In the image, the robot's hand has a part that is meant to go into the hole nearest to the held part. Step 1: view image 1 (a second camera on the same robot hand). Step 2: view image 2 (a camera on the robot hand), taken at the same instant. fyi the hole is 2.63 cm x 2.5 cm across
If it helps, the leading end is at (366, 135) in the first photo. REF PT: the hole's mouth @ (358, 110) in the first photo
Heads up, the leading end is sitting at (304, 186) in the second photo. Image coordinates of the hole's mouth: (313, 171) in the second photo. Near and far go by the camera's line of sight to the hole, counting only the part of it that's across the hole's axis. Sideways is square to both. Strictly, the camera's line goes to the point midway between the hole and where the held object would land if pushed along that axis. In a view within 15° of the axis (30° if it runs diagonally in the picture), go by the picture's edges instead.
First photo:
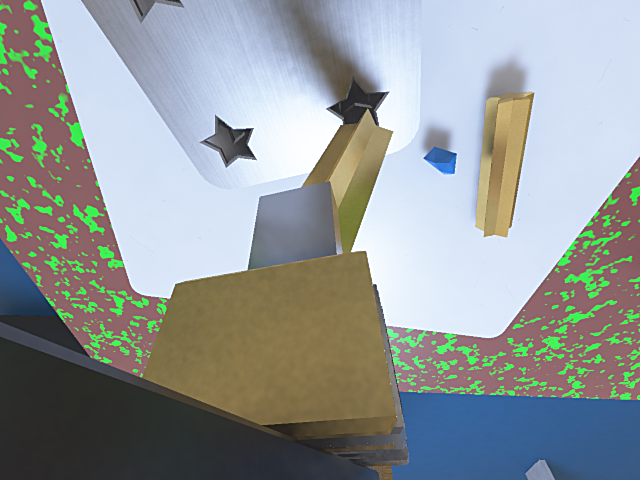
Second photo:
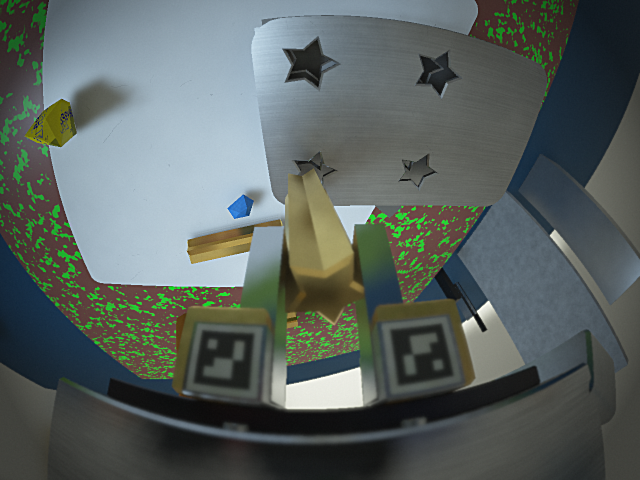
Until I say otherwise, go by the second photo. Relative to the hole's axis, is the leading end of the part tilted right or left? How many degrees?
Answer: 4.8° left
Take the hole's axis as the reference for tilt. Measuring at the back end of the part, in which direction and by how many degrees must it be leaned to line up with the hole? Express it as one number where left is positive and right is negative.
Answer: +4.8°
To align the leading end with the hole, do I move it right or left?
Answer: Right
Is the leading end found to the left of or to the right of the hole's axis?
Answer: Left
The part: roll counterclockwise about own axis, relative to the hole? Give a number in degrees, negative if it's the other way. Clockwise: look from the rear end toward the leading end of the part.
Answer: -11.1
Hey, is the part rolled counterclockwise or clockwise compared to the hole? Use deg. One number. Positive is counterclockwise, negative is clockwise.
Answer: -11.1
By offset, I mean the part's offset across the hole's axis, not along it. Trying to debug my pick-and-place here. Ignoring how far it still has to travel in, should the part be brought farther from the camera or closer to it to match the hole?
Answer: Closer
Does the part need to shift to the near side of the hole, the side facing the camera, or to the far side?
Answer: near
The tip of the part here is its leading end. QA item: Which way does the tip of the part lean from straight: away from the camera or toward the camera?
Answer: The tip leans 20.5° away from the camera.
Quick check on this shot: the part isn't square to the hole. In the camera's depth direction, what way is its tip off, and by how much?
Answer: Away from the camera, 20.5°
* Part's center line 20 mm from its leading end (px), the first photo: (355, 158)
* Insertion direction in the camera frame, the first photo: [-0.02, -0.75, 0.66]
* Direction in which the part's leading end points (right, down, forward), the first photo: [0.34, -0.69, 0.64]
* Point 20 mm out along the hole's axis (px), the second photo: (313, 191)
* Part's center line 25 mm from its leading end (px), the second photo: (307, 201)
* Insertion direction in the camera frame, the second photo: [-0.02, -0.75, 0.66]
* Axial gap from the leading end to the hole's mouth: 14 mm
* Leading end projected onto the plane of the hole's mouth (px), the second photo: (304, 173)
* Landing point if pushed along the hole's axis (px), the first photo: (362, 120)
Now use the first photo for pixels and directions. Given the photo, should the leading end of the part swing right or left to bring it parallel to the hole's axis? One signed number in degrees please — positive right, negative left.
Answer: -19.2
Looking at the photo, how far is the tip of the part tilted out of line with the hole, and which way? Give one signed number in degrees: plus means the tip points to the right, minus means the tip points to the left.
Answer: 19.2°
